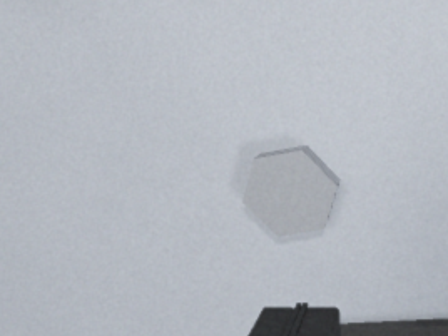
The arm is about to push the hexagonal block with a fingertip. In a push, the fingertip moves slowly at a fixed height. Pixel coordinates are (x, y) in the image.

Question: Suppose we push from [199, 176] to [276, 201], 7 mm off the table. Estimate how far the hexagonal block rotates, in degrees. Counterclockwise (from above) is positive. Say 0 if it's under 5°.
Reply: 22
